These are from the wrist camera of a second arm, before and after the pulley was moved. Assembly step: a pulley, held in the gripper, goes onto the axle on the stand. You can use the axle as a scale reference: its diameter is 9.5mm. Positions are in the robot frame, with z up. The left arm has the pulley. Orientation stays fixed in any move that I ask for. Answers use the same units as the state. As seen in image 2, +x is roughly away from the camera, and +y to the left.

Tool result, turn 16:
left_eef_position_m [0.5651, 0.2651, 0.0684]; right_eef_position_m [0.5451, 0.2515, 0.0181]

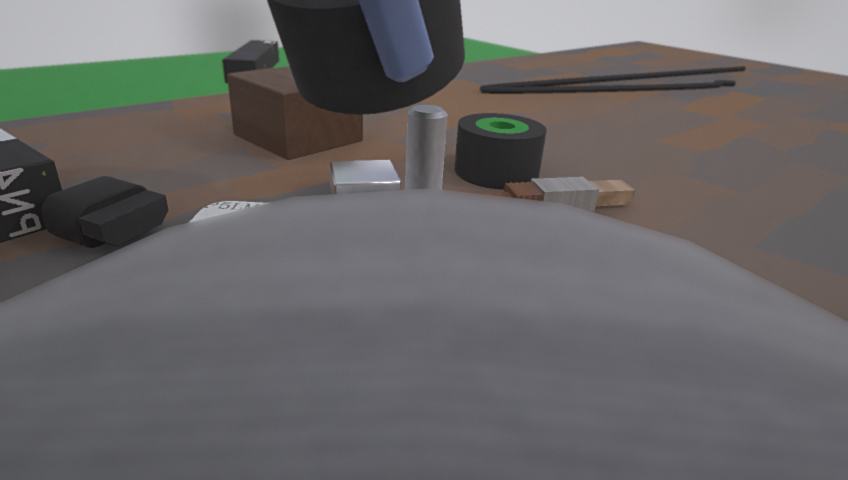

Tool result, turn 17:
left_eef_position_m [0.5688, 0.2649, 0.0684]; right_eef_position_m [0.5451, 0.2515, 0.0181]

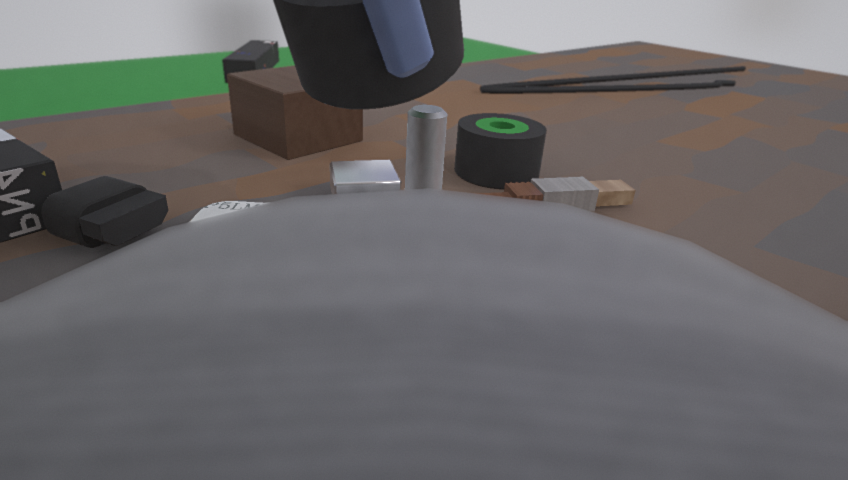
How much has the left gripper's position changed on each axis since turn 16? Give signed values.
[0.0037, -0.0002, 0.0000]

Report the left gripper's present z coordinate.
0.0684 m

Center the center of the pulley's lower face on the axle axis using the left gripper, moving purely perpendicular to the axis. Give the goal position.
[0.5742, 0.2542, 0.0684]
